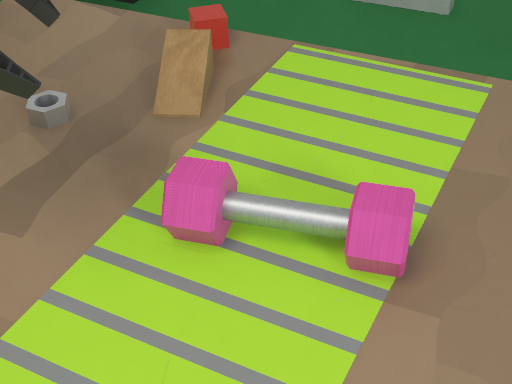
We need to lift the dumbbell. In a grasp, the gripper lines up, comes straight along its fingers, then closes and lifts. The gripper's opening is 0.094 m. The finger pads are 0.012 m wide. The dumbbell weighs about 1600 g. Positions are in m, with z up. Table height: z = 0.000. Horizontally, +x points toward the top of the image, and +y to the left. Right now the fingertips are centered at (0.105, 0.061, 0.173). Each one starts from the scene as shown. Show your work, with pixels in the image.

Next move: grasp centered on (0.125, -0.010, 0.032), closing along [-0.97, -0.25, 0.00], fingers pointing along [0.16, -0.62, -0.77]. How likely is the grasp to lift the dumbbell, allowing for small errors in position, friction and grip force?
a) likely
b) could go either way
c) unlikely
Open fingertips: (166, 165) and (186, 235)
Their height above the table: 0.032 m
Way in: clear.
The fingers overlap it by 0.022 m from their tips.
They meet a corner or a slope.
That's too steep for friction to hold.
Answer: c

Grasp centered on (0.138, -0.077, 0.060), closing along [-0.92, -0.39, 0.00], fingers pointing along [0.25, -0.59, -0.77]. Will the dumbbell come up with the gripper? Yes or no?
Open fingertips: (235, 129) and (282, 191)
Their height above the table: 0.060 m
Way in: clear.
Between the pads: nothing. They close 0.012 m to the side of it.
Answer: No

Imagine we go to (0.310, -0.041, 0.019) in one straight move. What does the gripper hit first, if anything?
Path of the gripper's tip: (45, 52) to (223, 93)
Height above the table: 0.173 m to 0.019 m
After 0.256 m, a finger hits the wedge at (205, 67).
Answer: The wedge
